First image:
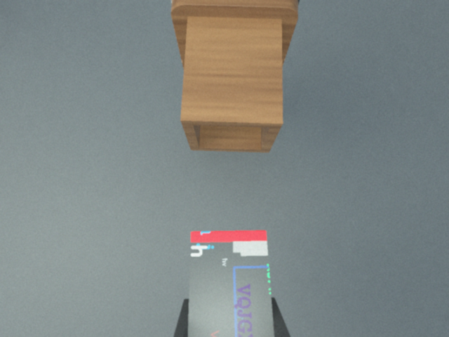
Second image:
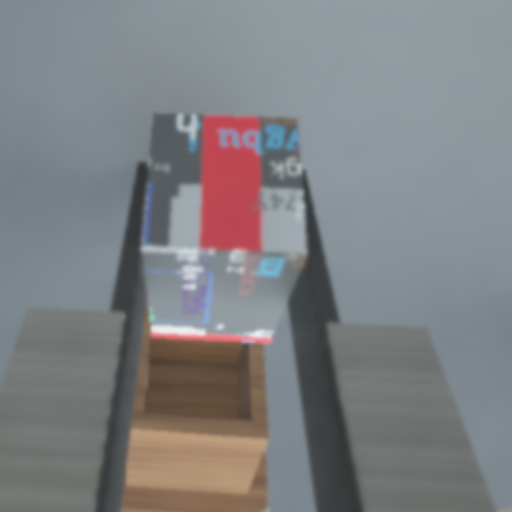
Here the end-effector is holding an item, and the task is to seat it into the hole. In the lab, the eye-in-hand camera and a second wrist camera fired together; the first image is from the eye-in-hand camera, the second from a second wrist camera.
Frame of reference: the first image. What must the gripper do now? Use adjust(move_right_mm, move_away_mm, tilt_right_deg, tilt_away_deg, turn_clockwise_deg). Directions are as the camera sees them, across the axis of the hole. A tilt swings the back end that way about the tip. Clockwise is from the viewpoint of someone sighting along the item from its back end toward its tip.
adjust(-0.2, -0.1, -3, 13, 0)
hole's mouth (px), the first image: (230, 138)
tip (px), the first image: (228, 240)
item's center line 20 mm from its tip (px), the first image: (229, 297)
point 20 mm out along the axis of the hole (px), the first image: (229, 188)
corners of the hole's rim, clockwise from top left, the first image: (193, 125), (269, 127), (261, 149), (199, 147)
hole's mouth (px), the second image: (199, 364)
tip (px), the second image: (212, 283)
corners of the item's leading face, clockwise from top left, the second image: (160, 228), (266, 233), (269, 342), (152, 336)
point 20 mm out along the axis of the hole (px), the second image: (205, 327)
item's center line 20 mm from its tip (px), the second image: (216, 248)
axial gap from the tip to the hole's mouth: 39.6 mm
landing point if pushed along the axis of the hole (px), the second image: (198, 364)
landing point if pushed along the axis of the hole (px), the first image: (231, 138)
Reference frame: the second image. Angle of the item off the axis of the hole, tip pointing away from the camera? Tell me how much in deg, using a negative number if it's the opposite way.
+13
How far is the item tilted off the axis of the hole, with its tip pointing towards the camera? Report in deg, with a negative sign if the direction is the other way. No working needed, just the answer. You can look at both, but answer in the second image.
-13
